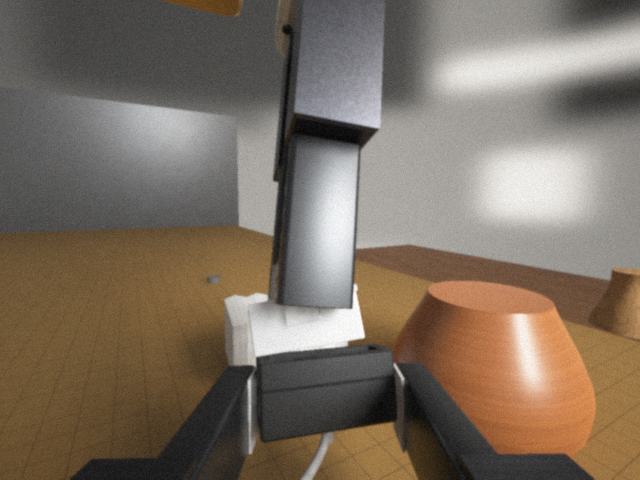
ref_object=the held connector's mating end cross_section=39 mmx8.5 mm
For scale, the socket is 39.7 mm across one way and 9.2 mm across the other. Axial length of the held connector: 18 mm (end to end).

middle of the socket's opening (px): x=323, y=352
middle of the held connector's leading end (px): x=310, y=346
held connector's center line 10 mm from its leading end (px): x=305, y=317
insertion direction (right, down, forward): [0.05, 0.99, -0.14]
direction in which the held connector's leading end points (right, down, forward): [0.18, 0.97, -0.18]
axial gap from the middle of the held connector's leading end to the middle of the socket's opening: 3 mm
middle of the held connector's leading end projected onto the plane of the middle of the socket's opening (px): x=310, y=354
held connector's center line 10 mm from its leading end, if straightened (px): x=308, y=317
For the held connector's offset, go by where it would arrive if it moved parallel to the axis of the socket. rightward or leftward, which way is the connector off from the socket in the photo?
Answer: leftward
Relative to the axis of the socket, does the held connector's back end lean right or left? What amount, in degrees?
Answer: left, 7°
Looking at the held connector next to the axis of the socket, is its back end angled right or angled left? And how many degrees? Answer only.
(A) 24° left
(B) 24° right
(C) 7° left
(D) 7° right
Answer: C
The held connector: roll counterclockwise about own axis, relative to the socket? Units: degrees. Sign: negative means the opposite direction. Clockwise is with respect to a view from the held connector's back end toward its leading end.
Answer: -19
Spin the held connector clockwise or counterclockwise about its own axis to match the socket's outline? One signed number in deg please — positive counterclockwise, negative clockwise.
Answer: +19
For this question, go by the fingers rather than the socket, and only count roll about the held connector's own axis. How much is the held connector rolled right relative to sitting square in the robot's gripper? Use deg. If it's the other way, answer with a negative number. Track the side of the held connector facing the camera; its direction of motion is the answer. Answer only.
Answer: -19
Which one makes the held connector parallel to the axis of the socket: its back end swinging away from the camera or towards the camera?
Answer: towards
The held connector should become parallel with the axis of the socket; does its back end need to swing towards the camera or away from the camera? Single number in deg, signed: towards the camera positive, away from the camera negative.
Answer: +2
